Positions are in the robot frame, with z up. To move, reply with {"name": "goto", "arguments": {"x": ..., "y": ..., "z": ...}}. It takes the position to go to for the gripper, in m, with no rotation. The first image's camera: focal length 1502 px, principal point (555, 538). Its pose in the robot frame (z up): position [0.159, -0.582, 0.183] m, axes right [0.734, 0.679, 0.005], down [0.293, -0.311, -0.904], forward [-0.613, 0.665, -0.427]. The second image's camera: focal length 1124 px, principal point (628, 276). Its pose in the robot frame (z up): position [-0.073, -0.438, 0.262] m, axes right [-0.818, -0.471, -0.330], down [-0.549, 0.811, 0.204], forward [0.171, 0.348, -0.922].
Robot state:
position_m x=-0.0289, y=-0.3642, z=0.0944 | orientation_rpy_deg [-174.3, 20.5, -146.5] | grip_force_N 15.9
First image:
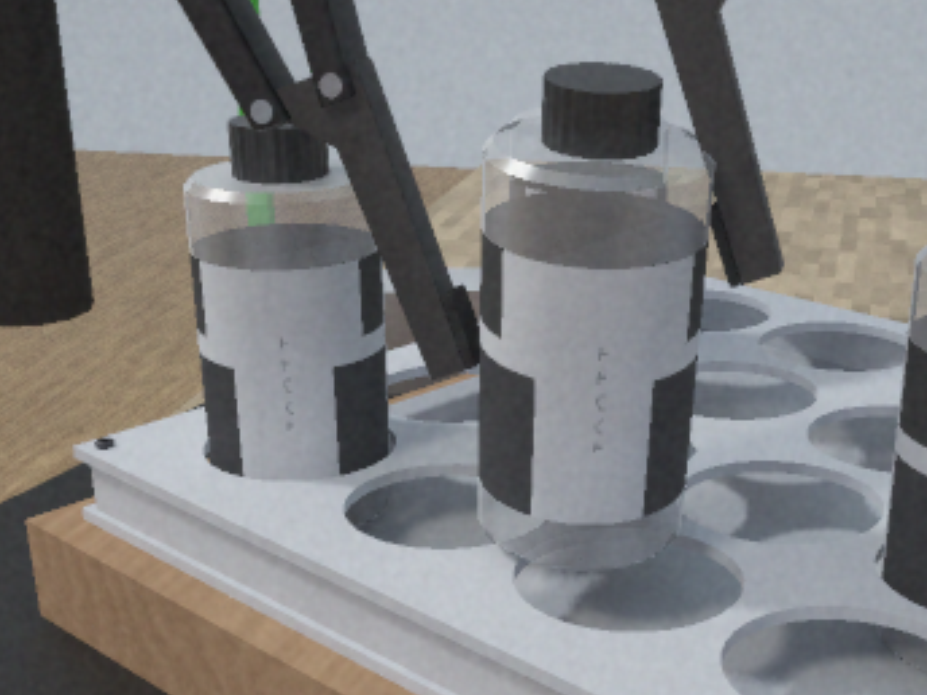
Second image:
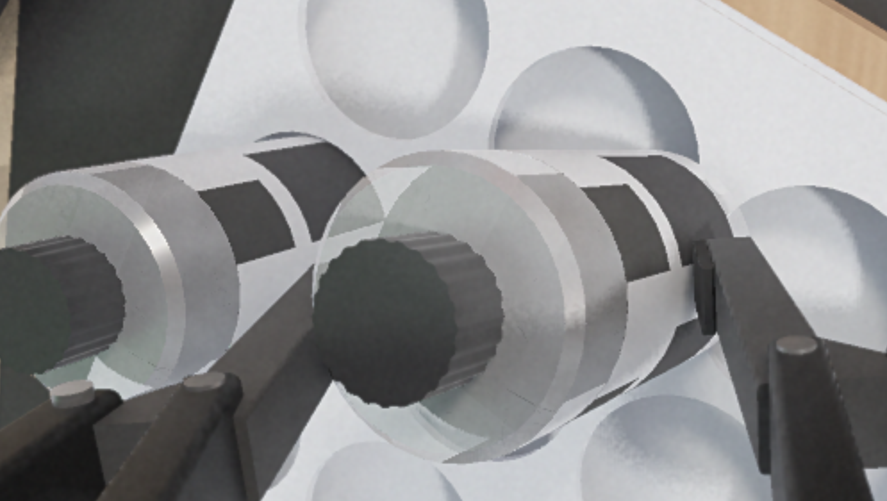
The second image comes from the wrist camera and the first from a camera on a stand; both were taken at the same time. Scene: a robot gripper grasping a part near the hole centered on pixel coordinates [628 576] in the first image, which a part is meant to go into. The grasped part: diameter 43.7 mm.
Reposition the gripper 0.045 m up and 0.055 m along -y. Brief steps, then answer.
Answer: Now at x=-0.0289, y=-0.3642, z=0.0944
Move by x=0.0000, y=-0.0550, z=0.0450
x: -0.0289 + 0.0000 = -0.0289
y: -0.3642 - 0.0550 = -0.4192
z: 0.0944 + 0.0450 = 0.1394
Answer: {"name": "goto", "arguments": {"x": -0.0289, "y": -0.4192, "z": 0.1394}}
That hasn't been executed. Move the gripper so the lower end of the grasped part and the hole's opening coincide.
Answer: {"name": "goto", "arguments": {"x": -0.0073, "y": -0.3734, "z": 0.0920}}
